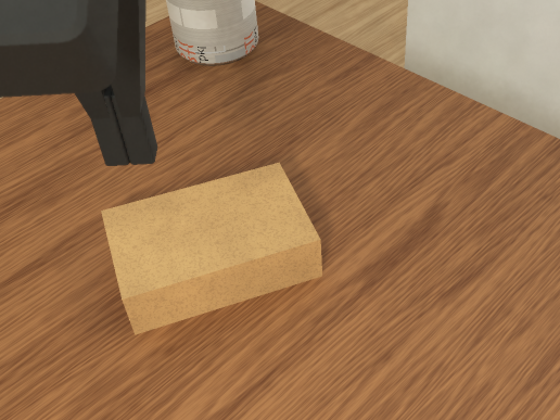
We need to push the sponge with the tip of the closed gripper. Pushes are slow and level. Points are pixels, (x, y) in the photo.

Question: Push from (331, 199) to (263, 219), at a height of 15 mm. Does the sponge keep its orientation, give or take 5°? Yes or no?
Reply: Yes
